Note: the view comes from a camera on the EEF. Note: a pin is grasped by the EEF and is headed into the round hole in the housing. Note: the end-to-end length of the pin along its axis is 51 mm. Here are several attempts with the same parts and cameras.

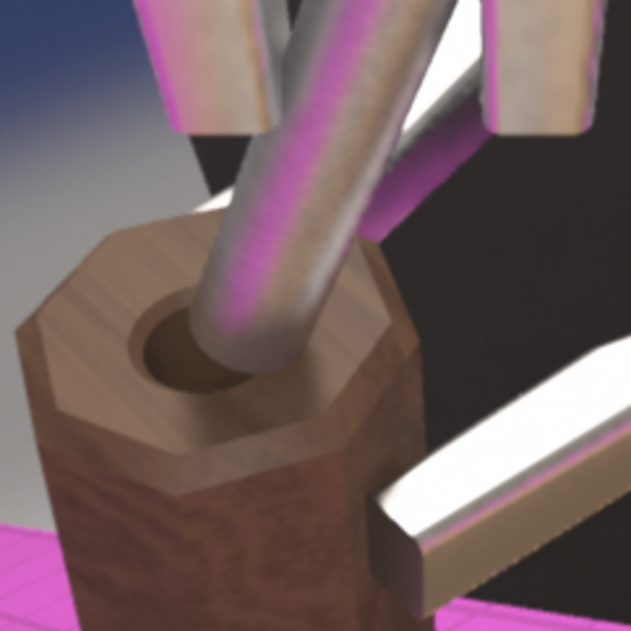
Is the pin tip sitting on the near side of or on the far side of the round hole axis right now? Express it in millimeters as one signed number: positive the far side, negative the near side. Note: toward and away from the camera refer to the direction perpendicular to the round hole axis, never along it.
-1
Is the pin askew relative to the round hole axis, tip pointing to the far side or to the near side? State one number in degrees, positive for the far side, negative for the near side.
11
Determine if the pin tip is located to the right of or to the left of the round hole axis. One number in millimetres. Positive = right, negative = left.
3

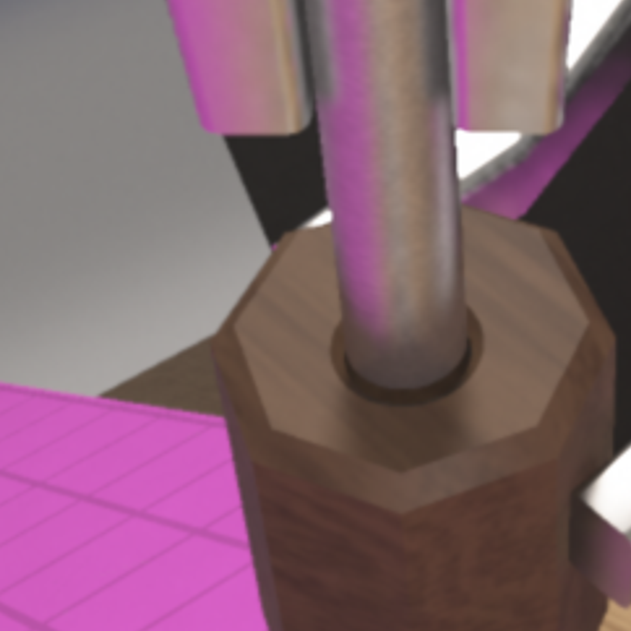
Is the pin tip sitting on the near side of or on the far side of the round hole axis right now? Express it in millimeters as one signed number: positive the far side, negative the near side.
0
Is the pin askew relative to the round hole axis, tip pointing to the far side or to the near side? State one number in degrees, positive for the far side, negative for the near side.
0
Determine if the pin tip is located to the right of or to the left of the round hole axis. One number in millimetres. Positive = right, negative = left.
0

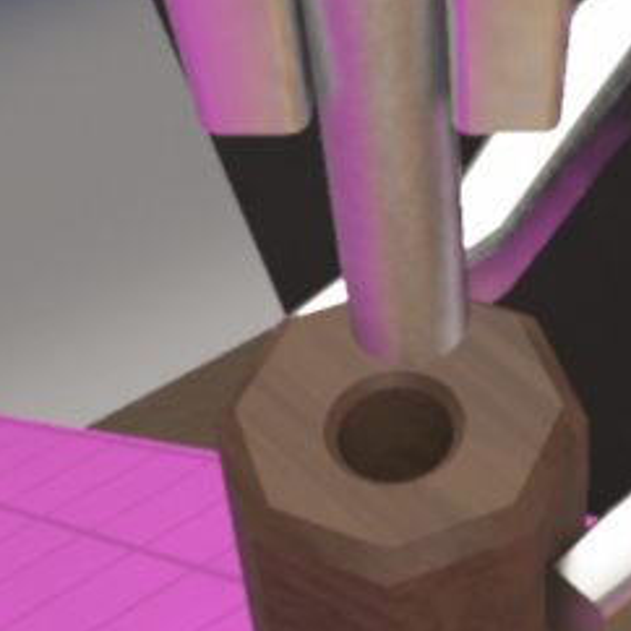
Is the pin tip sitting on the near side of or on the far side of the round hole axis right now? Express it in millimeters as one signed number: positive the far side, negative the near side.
-1
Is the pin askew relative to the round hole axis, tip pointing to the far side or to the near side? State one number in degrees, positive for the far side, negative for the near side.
6
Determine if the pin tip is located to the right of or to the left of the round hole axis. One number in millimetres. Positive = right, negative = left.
2

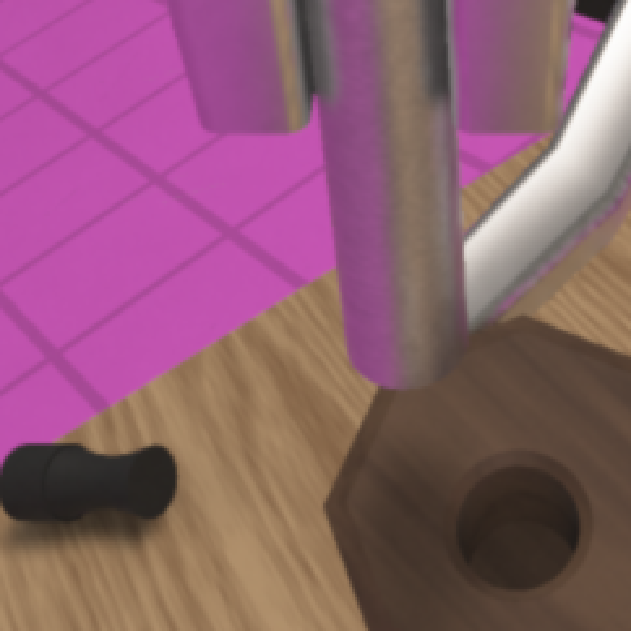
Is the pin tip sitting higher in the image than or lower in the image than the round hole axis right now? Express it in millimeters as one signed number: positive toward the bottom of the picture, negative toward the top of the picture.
-12
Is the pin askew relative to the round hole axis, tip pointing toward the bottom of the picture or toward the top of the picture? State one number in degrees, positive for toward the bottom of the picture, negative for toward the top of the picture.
21
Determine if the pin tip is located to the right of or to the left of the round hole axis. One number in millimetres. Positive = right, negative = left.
-9

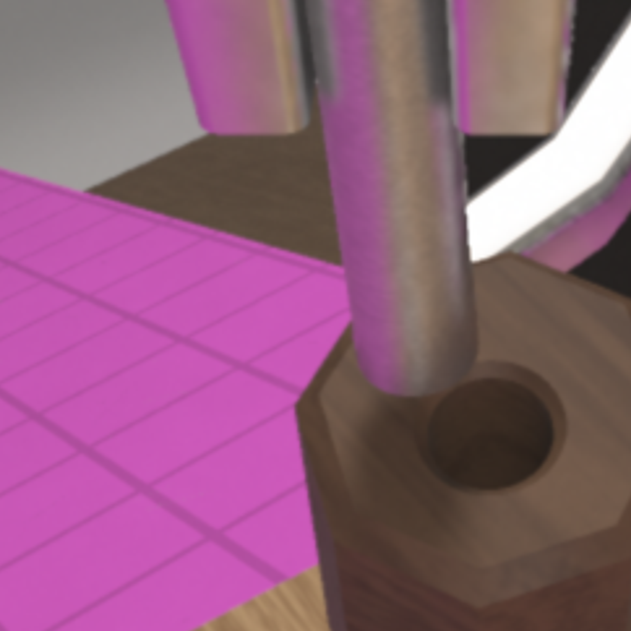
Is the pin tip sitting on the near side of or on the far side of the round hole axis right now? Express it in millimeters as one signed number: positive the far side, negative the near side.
4
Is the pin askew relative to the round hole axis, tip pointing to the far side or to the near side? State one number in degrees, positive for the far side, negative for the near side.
-8
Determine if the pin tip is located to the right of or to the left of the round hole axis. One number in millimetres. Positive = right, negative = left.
-6

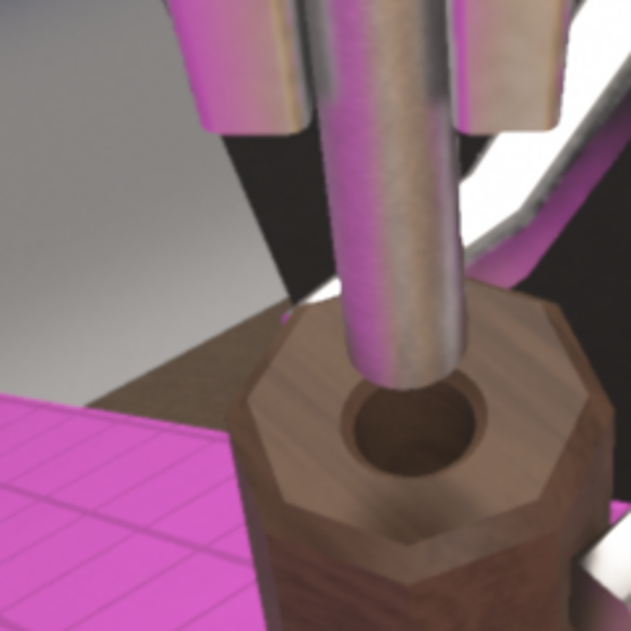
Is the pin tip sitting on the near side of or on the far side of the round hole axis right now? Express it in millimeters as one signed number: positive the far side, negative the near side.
0
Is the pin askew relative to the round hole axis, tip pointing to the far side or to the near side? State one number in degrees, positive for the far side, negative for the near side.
0
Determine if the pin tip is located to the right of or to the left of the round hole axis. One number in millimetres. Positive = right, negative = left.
0

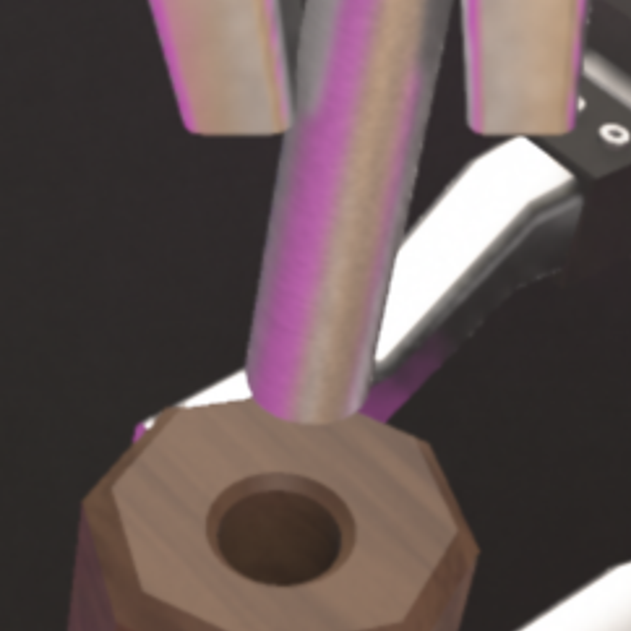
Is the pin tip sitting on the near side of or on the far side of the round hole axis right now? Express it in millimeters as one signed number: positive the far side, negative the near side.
0
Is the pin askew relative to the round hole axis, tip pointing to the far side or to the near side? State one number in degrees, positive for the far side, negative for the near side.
0
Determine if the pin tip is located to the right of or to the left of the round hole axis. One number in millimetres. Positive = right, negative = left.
0

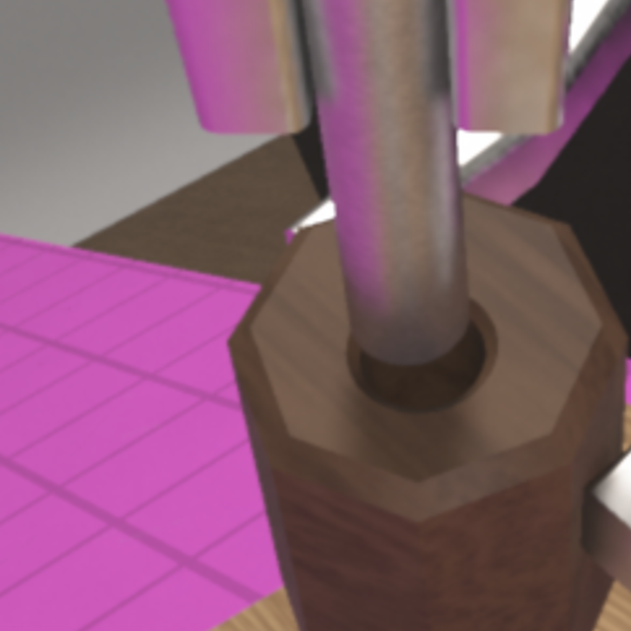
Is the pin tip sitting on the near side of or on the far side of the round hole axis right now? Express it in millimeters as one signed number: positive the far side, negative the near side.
2
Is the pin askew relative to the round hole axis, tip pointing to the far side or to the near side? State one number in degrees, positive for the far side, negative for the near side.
0
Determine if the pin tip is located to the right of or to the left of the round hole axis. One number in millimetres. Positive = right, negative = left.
-1
